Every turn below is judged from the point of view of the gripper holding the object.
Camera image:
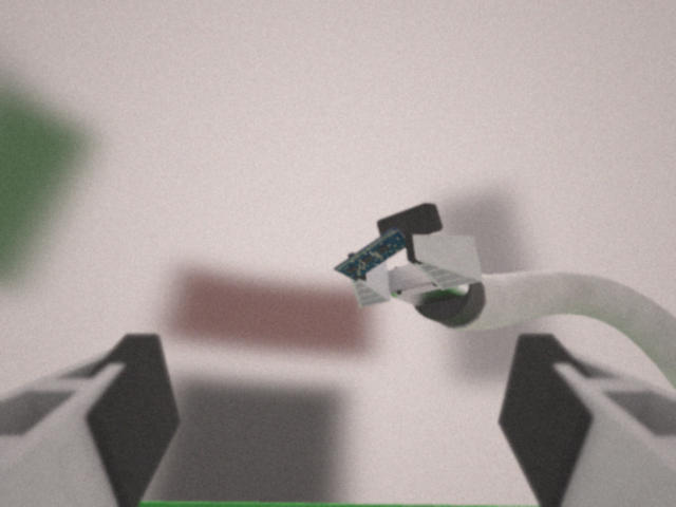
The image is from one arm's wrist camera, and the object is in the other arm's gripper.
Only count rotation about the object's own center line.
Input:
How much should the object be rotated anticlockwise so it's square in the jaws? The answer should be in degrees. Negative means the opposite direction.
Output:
20.6
